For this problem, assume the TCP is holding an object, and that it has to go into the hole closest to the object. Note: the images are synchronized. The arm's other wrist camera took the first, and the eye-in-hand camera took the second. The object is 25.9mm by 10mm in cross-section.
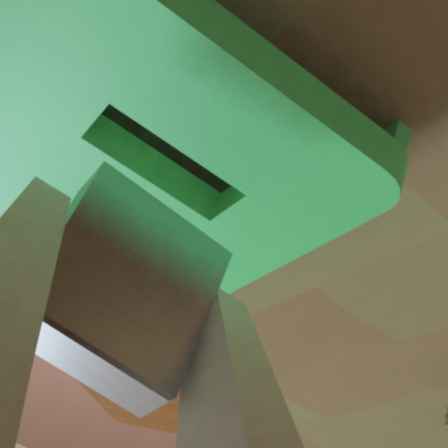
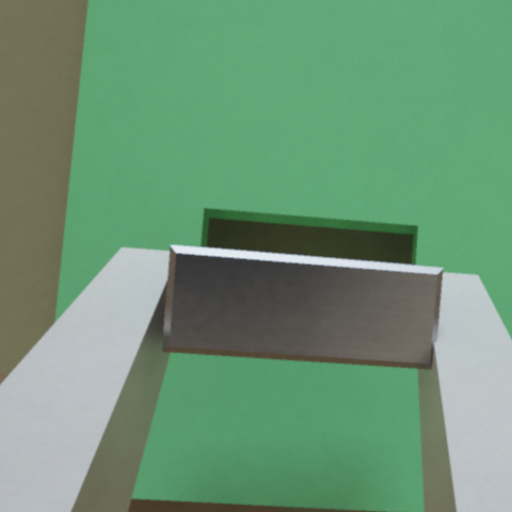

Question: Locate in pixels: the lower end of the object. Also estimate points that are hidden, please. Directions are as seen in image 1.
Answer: (156, 220)
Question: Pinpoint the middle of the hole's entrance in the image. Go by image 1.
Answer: (163, 166)
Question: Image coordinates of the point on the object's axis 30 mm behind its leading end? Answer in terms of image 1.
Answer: (85, 363)
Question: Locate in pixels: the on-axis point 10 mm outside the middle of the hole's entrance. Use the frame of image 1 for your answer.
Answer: (143, 209)
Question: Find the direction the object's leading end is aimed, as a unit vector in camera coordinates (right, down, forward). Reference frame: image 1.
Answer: [0.27, -0.72, 0.64]
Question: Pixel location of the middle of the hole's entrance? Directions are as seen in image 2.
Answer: (308, 264)
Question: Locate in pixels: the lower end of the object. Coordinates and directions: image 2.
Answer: (292, 295)
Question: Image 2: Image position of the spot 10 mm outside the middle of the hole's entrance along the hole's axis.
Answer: (308, 253)
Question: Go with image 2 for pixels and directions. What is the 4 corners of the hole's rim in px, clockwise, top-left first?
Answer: (203, 207), (418, 225), (412, 320), (195, 305)
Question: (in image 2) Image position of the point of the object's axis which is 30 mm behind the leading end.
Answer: (305, 309)
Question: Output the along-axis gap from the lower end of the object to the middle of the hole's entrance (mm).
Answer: 14.3 mm
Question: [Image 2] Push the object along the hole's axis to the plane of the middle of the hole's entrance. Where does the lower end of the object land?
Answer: (295, 308)
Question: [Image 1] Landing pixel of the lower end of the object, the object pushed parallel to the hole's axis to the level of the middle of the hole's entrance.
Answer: (185, 156)
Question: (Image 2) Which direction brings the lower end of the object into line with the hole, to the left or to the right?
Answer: Right
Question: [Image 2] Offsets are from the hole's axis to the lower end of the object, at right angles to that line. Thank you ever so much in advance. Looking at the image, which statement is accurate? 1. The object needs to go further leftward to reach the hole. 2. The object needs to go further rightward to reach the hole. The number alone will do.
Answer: 2
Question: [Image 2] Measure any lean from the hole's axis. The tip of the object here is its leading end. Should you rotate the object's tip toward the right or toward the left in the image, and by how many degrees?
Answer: Toward the right, 4°
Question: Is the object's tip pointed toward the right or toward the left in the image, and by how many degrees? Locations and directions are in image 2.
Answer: Toward the left, 4°
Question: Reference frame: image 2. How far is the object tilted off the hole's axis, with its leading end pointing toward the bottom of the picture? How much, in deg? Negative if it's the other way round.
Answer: -9
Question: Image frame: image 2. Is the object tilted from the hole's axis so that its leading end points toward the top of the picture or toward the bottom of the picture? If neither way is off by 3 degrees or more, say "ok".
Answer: Up
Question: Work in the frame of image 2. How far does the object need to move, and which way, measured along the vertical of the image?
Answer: 5.9 mm toward the top
